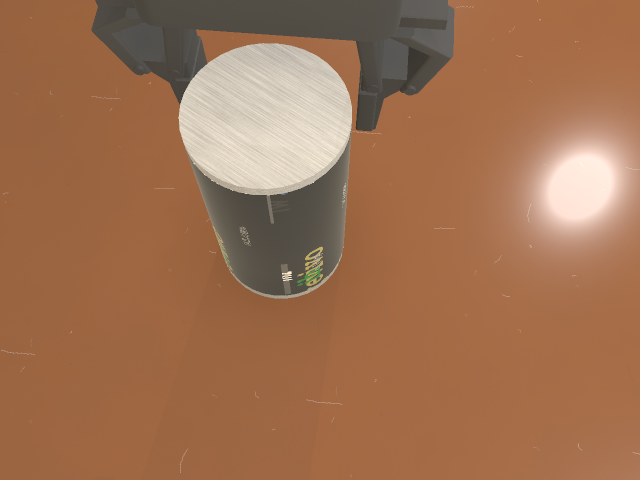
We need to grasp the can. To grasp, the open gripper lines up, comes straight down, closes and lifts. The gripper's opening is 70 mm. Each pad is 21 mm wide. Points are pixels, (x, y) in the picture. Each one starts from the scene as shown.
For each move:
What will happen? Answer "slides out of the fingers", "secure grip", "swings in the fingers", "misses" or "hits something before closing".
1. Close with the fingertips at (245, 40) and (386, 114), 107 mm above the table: slides out of the fingers
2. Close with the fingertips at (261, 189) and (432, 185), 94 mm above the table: hits something before closing
